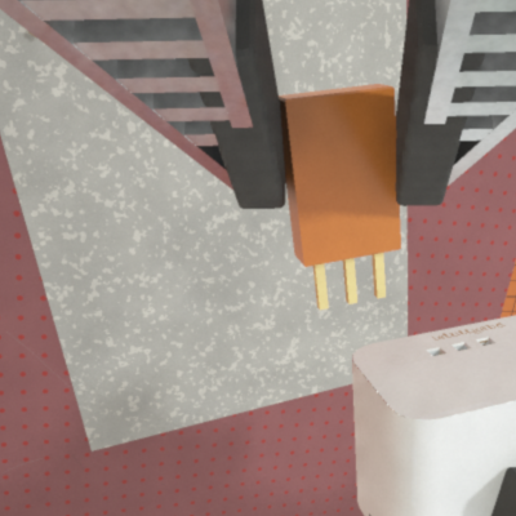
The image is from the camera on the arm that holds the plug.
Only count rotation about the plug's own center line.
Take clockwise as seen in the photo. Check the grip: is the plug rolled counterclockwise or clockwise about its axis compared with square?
Counterclockwise

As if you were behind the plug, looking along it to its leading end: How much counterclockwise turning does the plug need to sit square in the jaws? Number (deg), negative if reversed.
-18

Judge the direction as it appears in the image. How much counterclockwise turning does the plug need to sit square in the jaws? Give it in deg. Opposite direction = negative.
-18

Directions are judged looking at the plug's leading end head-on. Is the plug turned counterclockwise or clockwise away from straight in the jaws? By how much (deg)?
18 degrees clockwise
